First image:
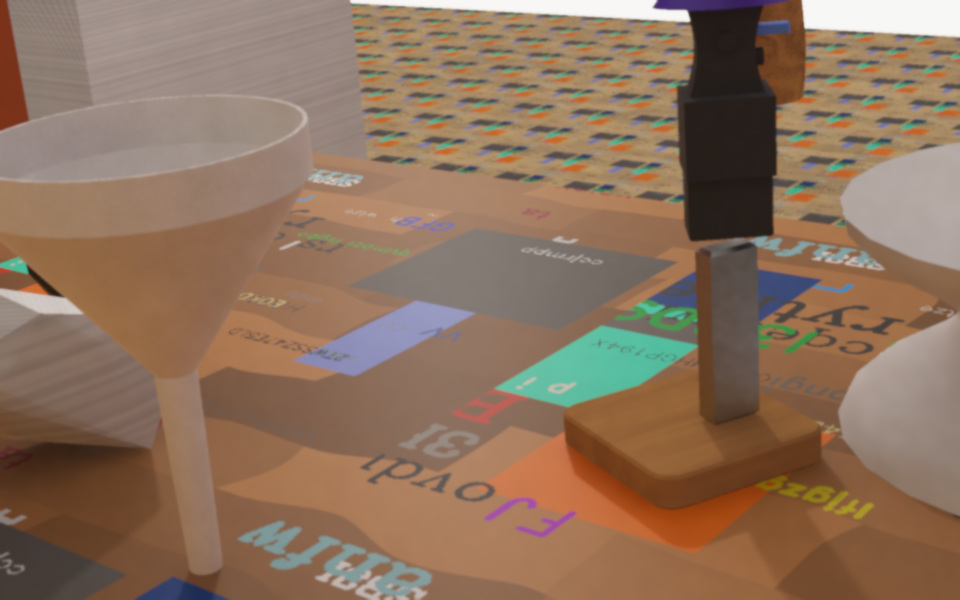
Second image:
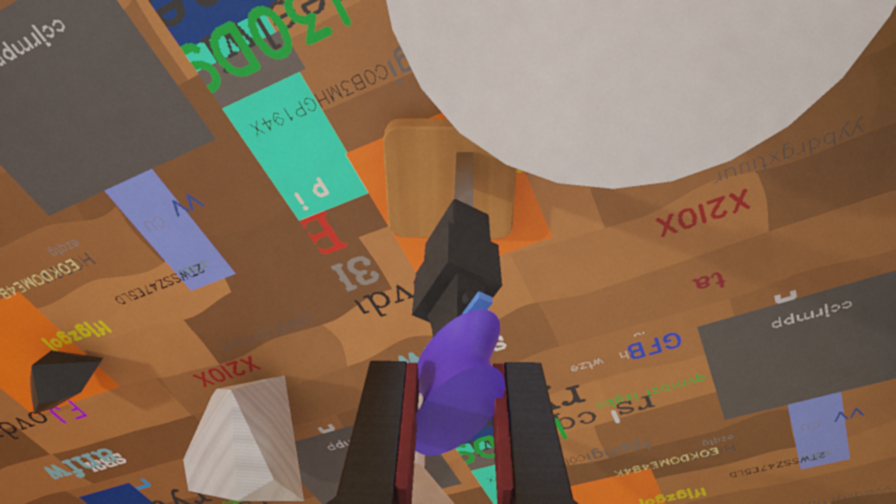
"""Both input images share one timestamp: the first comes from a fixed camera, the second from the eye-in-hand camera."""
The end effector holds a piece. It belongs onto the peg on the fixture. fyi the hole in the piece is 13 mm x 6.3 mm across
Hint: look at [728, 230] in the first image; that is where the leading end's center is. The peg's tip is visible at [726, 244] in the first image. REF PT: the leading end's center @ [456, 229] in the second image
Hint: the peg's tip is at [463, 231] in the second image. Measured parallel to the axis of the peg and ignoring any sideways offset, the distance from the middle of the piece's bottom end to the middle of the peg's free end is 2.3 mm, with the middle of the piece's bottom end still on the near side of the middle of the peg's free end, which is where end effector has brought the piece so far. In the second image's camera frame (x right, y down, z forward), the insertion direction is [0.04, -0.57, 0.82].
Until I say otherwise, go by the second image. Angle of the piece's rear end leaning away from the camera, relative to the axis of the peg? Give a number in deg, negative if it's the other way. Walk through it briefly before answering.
If it were straight, the piece would be seen about 33° from end-on
It's seen about 33° from end-on
Its rear end leans 33 - 33 = 0°
Final answer: 0
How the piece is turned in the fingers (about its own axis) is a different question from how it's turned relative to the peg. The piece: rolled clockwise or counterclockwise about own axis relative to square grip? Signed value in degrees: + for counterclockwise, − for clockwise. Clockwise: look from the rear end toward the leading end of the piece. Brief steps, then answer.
Across its leading end, its midline runs from [438, 221] to [474, 238]
Square in the fingers, that would run from [436, 229] to [476, 230]
So it's rolled about 28° clockwise
Final answer: -28
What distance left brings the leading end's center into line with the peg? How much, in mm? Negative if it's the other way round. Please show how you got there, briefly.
Leading end at [456, 229], peg at [463, 231]
Gap along the axis ≈ 2.3 mm
Pushed straight on, it lands at [456, 225]
Its miss has a component of 6.7 px left
Scale that way ≈ 3.41 px/mm
Offset = 6.7 / 3.41 = 2.0 mm
Final answer: -2.0
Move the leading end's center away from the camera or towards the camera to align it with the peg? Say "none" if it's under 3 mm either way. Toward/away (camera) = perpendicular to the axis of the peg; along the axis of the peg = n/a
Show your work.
The second image: leading end at [456, 229], peg at [463, 231]
The first image: leading end at [728, 230], peg at [726, 244]
Let g be the gap along the axis, d the offset away from the second image's camera, and s the offset to the right in the second image
s ≈ -2.0 mm
In the second image it looks -0.5 mm out along the axis: 0.54 g + 0.84 d + 0.01 s = -0.5
In the first image it looks 3.1 mm out along the axis: 0.95 g - 0.18 d - 0.26 s = 3.1
Solving: g = 2.3 mm, d = -2.1 mm
Final answer: none
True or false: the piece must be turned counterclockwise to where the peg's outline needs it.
True
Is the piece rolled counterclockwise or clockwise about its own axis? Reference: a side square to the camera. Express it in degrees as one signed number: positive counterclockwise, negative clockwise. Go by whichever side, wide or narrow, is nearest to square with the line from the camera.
-28
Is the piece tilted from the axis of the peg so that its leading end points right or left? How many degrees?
1° left
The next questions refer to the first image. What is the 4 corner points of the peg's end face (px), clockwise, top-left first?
[701, 247], [740, 237], [751, 241], [711, 251]
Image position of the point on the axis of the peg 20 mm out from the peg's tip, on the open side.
[724, 156]
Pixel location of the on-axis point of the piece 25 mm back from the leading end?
[726, 121]
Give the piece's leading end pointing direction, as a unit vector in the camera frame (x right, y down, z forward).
[0.08, 0.93, 0.37]
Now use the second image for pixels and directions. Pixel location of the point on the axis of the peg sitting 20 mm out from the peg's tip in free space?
[462, 272]
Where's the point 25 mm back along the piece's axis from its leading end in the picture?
[456, 283]
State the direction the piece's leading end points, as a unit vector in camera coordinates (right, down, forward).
[0.02, -0.59, 0.81]
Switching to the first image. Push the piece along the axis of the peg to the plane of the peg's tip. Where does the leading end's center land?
[728, 240]
